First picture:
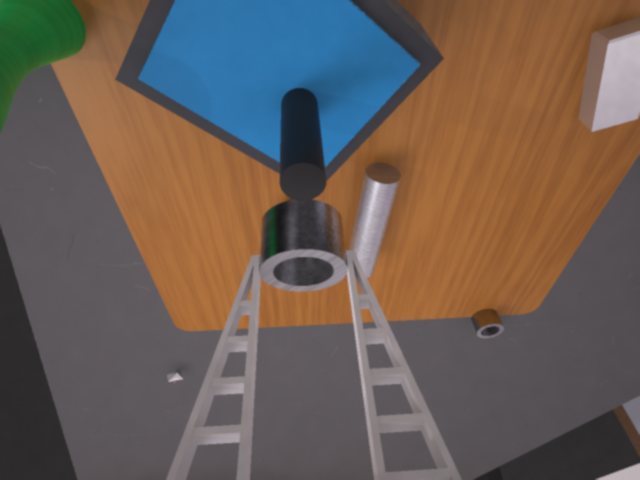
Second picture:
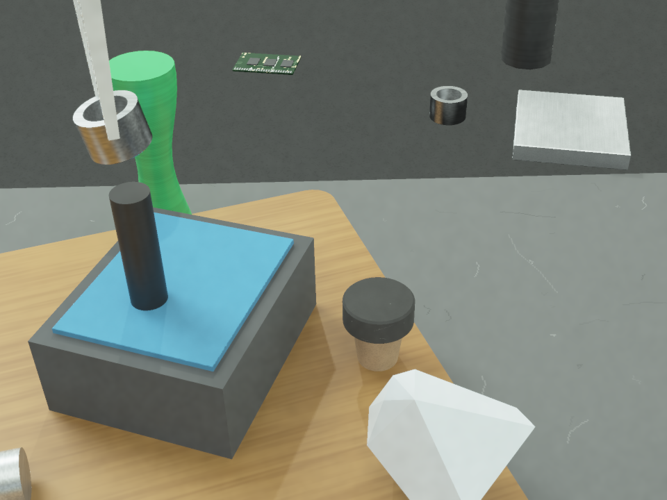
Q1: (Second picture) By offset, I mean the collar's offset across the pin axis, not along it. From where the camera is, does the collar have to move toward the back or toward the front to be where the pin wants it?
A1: front
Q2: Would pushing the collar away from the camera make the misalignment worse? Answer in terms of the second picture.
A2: Yes
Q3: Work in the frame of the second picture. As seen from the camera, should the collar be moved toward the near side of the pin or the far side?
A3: near
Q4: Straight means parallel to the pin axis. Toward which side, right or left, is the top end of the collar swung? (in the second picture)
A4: left
